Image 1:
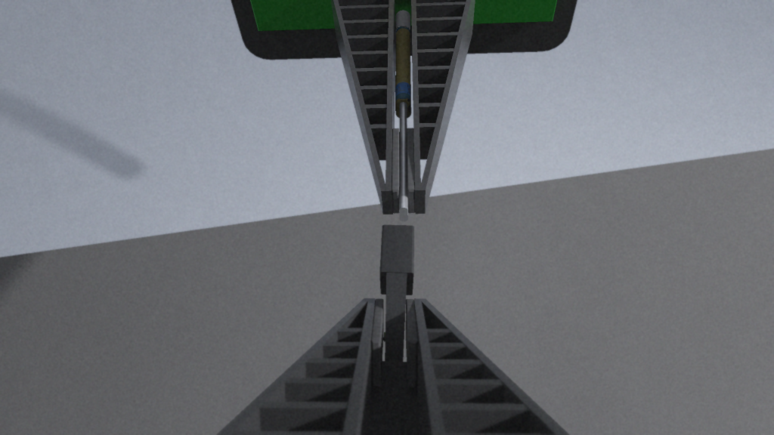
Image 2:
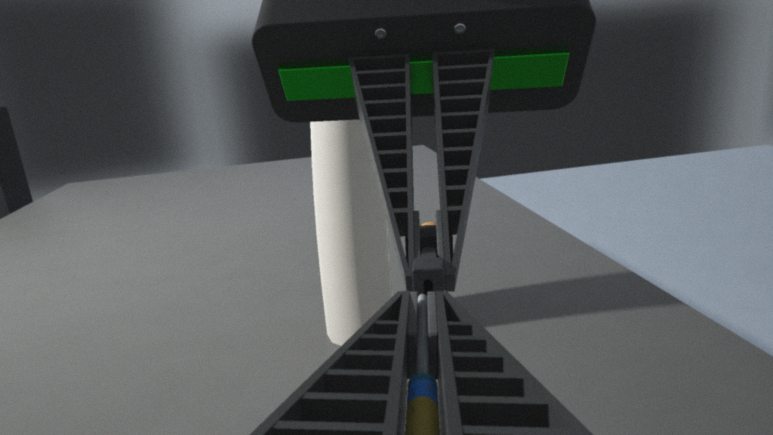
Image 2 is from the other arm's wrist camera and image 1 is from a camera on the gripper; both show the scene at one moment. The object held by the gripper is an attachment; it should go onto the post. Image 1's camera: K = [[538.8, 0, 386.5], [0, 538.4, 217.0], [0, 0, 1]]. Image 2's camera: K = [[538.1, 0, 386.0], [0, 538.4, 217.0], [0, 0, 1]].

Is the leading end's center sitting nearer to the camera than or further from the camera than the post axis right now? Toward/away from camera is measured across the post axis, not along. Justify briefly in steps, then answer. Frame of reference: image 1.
Image 1: leading end at (398, 237), post at (403, 214)
Image 2: leading end at (428, 290), post at (422, 305)
Let g be the gap along the axis, d the offset away from image 1's camera, and s the offset to the right in image 1
s ≈ -1.6 mm
In image 1 it looks 6.4 mm out along the axis: 0.78 g + 0.62 d = 6.4
In image 2 it looks 4.3 mm out along the axis: 0.36 g - 0.93 d - 0.03 s = 4.3
Solving: g = 9.1 mm, d = -1.1 mm
Answer: nearer
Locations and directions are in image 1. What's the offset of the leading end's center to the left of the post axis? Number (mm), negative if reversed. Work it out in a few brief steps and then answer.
Leading end at (398, 237), post at (403, 214)
Gap along the axis ≈ 9.0 mm
Pushed straight on, it lands at (398, 212)
Its miss has a component of 5.4 px to the left
Scale that way ≈ 3.37 px/mm
Offset = 5.4 / 3.37 = 1.6 mm
Answer: 1.6
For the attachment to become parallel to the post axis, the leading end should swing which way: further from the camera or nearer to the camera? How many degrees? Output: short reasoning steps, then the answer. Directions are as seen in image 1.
If it were straight, the attachment would be seen about 54° from end-on
It's seen about 57° from end-on
Its rear end leans 57 - 54 = 3° further from the camera, so its leading end points nearer to the camera
Answer: 3 deg further
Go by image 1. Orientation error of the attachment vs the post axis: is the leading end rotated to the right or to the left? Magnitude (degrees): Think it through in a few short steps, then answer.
Leading end at (398, 237)
50 mm back along its center line: (392, 418)
If it were straight, that would be at (397, 414)
The difference has a component of 4.9 px to the left
At about 4.34 px/mm, that's 4.9 / 4.34 = 1.1 mm
Its rear end leans asin(1.1 / 50) = 1° that way, so its leading end points to the right
Answer: 1 deg right
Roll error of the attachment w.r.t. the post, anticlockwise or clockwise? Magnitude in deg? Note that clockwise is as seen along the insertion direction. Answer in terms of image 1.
2 deg clockwise
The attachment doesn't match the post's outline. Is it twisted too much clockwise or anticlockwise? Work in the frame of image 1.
clockwise
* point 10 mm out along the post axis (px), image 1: (403, 242)
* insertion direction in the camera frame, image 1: [0.02, -0.79, 0.62]
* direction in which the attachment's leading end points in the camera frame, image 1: [0.04, -0.82, 0.57]
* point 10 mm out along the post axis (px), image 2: (422, 293)
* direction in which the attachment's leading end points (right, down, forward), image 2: [-0.09, 0.14, -0.99]
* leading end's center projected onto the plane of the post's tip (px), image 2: (428, 301)
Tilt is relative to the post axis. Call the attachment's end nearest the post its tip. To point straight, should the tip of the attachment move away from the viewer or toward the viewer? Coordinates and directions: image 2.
away
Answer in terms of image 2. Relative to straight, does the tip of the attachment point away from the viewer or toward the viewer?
toward
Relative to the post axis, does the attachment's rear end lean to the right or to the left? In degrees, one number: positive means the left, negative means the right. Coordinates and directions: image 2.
-1
